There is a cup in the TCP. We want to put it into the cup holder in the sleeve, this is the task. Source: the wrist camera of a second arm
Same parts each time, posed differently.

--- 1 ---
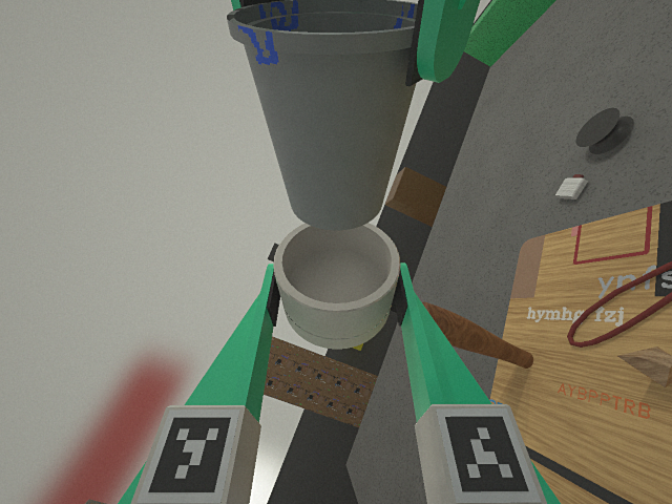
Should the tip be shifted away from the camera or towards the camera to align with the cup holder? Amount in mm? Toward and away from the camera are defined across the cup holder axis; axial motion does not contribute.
0 mm
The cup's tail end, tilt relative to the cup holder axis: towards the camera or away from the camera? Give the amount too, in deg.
0°

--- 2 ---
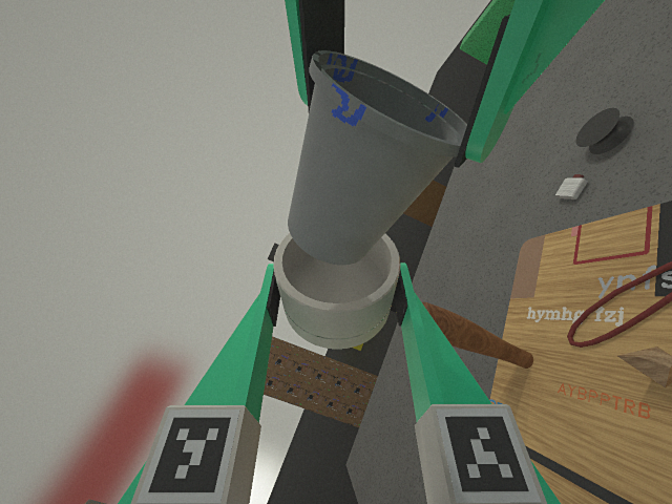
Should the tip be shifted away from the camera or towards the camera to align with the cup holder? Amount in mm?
2 mm away
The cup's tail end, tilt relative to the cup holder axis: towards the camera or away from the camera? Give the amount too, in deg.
1° away

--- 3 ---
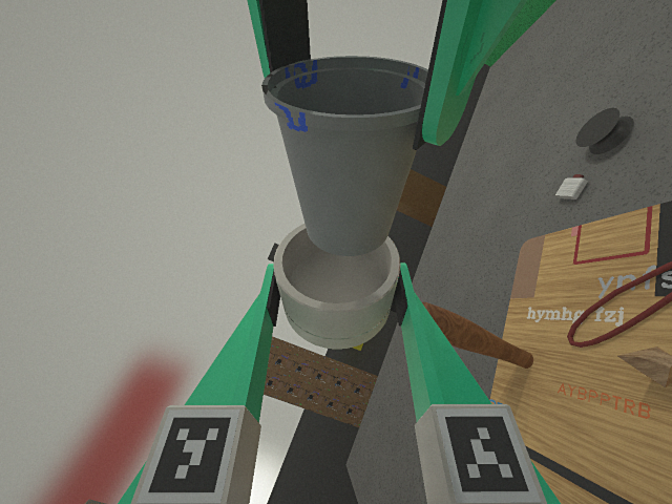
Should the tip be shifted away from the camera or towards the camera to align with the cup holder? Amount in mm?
1 mm towards
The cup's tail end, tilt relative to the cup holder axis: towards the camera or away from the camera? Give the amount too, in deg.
0°

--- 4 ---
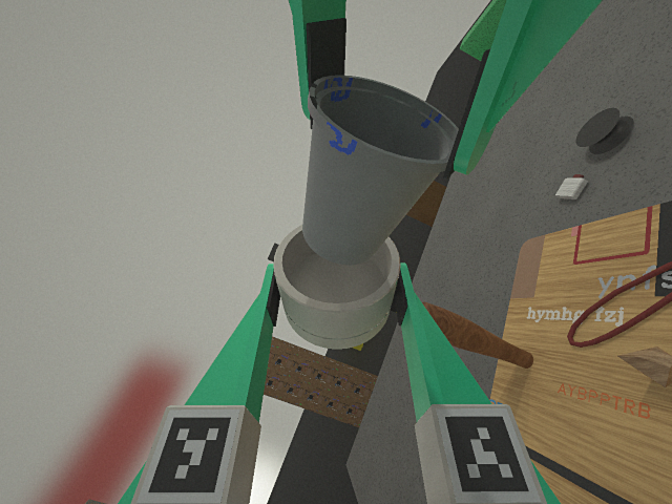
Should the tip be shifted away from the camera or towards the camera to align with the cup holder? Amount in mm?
3 mm towards
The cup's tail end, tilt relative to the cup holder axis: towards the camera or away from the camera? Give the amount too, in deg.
2° towards
